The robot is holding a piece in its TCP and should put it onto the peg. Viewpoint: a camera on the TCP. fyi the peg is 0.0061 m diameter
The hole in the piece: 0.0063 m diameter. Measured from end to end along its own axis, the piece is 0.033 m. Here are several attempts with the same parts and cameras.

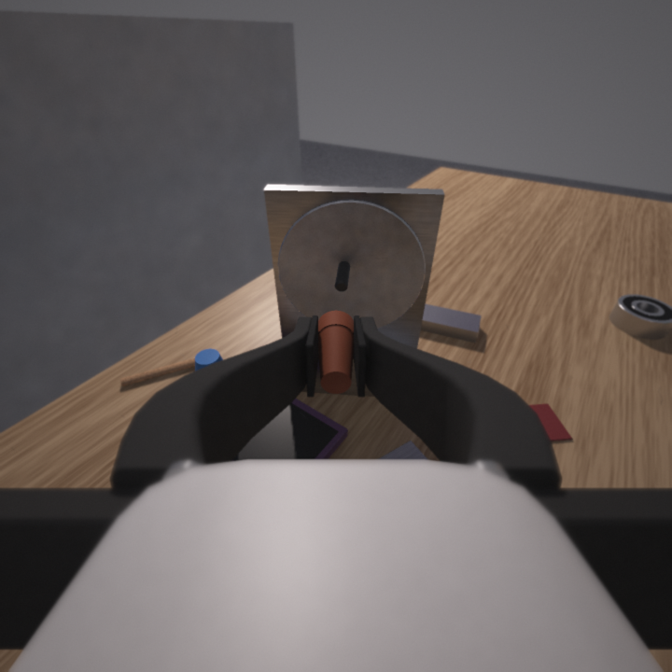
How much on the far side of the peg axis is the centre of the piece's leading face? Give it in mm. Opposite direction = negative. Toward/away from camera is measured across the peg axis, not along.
2.2
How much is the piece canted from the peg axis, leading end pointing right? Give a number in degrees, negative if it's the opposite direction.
-5
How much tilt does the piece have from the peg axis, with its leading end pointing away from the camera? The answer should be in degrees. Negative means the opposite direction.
3
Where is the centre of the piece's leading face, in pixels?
(335, 325)
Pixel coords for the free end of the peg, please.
(341, 287)
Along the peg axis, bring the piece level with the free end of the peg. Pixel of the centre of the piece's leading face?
(341, 291)
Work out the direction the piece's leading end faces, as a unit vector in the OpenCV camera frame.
[0.00, -0.59, 0.81]

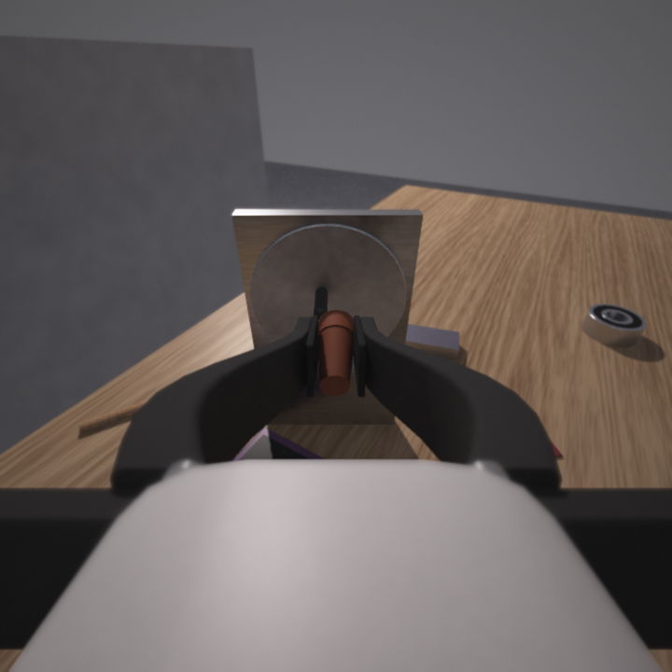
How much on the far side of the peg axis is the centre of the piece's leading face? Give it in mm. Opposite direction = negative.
-1.9
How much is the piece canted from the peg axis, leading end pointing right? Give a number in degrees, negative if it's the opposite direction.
1
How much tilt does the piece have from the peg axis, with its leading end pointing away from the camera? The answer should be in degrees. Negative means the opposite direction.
-4
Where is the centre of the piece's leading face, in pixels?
(336, 324)
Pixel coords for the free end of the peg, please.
(320, 315)
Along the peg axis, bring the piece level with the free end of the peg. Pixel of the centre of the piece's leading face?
(336, 312)
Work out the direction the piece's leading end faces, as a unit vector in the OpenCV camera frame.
[0.02, -0.64, 0.77]
